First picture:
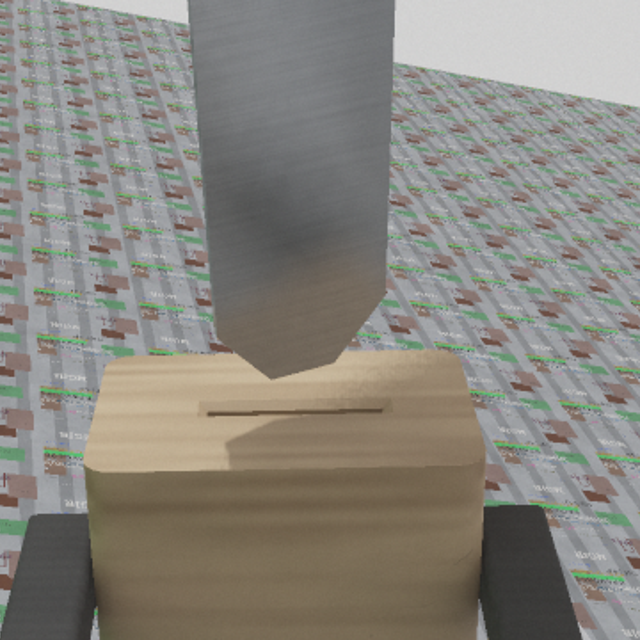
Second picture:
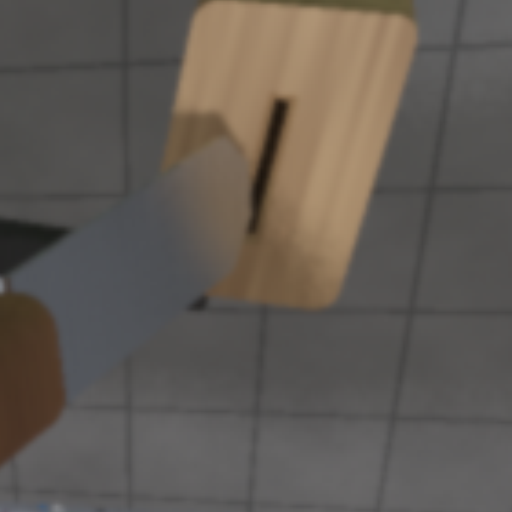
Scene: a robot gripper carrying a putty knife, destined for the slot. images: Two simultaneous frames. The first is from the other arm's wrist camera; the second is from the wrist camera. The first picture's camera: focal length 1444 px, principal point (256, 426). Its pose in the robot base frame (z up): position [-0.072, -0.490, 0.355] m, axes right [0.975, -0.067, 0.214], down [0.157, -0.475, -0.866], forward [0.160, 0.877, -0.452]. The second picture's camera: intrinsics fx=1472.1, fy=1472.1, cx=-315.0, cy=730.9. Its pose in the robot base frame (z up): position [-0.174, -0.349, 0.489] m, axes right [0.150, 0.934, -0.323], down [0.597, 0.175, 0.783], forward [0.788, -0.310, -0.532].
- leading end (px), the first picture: (302, 370)
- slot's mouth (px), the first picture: (295, 406)
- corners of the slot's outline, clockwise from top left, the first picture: (206, 404), (383, 400), (384, 409), (206, 412)
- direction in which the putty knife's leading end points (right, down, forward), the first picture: [0.04, 0.69, 0.72]
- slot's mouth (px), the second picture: (264, 171)
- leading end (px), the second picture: (248, 188)
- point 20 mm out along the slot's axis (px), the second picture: (258, 223)
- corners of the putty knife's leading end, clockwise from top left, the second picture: (244, 162), (248, 162), (251, 213), (248, 213)
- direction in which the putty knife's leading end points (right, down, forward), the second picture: [0.62, -0.51, 0.60]
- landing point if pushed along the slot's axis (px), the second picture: (249, 175)
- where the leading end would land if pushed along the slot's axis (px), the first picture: (302, 414)
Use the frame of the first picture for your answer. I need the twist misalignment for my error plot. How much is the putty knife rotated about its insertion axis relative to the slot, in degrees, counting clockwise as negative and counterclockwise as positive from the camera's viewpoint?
19°
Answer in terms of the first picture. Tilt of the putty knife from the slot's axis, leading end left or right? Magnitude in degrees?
0 deg
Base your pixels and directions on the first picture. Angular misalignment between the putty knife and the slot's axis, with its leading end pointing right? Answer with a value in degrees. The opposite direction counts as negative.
0
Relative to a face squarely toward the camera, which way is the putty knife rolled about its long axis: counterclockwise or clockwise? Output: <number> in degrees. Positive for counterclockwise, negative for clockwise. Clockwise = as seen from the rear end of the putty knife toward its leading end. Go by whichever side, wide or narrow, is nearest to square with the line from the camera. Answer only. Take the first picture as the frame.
19
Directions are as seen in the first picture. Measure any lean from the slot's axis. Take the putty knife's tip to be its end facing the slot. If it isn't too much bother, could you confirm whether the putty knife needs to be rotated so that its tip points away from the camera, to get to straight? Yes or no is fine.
No
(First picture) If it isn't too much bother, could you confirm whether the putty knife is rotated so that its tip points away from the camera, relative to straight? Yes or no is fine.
Yes
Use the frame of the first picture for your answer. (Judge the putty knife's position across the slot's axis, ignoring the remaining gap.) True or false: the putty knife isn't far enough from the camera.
True
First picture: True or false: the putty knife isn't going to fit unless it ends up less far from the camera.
False
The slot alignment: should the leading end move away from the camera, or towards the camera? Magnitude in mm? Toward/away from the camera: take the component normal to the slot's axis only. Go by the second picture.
towards, 0.5 mm
